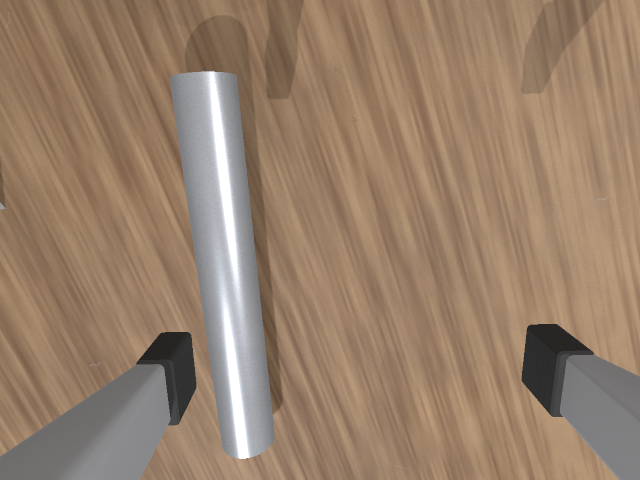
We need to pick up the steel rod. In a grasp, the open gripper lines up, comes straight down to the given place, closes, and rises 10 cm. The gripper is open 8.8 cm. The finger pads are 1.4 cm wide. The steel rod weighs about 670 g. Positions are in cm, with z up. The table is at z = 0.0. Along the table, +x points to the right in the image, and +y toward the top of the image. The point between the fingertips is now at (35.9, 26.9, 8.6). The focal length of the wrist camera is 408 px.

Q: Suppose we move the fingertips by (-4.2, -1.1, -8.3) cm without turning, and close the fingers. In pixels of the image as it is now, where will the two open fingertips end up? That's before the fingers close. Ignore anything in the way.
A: (158, 290) and (344, 286)

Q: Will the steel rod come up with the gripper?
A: Yes.

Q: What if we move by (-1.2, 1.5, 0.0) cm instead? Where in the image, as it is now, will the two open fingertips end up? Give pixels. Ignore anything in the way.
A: (145, 309) and (484, 301)

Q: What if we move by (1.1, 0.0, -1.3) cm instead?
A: (245, 338) and (540, 331)

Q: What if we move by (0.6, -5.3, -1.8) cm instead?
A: (239, 474) and (497, 468)

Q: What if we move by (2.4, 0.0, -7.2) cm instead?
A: (298, 274) and (498, 270)

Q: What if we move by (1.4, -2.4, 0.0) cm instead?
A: (251, 437) and (563, 430)

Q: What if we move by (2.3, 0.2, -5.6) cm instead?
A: (292, 282) and (511, 278)
